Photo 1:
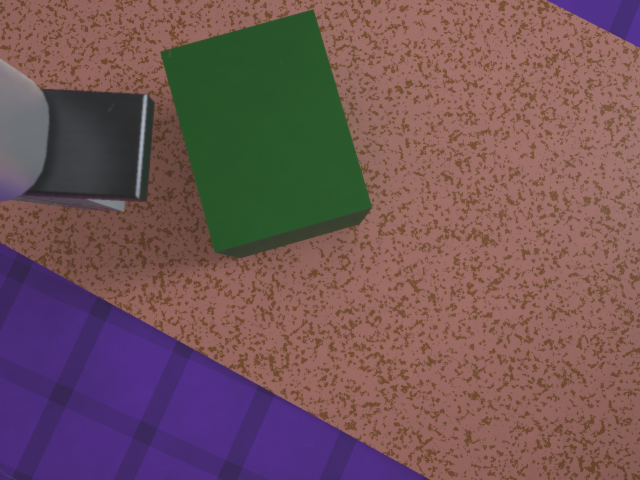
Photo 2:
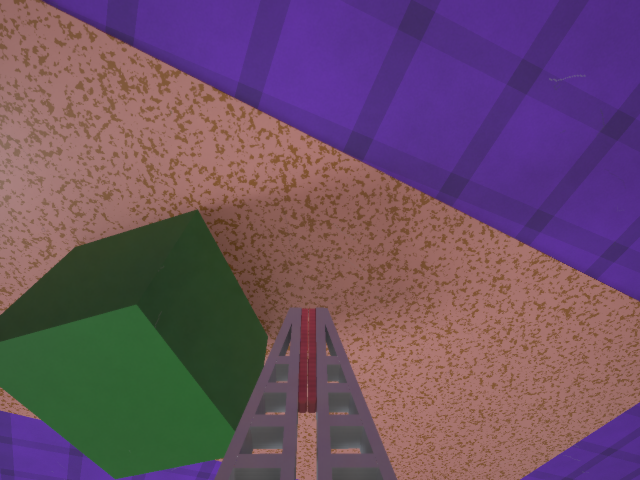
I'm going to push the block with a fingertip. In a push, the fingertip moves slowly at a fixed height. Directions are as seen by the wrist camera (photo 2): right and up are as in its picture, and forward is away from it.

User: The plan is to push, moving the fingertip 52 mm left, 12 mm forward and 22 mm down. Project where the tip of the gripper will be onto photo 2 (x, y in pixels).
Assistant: [177, 361]

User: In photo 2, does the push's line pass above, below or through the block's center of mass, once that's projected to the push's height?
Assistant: Through it

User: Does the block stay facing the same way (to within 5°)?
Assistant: Yes
